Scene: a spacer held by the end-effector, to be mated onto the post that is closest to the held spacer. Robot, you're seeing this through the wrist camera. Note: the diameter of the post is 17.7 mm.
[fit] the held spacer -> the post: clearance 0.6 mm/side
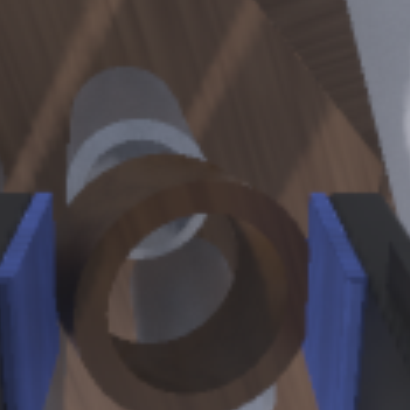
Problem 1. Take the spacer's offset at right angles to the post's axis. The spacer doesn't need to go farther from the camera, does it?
No, it doesn't.

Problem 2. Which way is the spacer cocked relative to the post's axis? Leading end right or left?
Left

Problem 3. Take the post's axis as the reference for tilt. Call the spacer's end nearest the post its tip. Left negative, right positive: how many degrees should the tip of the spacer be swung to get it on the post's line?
13°
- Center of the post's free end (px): (140,195)
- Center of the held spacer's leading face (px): (159,264)
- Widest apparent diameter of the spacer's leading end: 227 px
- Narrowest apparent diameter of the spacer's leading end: 205 px
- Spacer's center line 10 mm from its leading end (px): (188,293)
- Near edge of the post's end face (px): (129,140)
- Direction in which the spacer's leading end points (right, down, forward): [-0.35, -0.28, 0.89]
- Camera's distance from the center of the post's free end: 11.2 cm
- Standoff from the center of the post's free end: 10.2 mm
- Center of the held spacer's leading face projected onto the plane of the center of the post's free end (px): (152,235)
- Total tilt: 13 deg
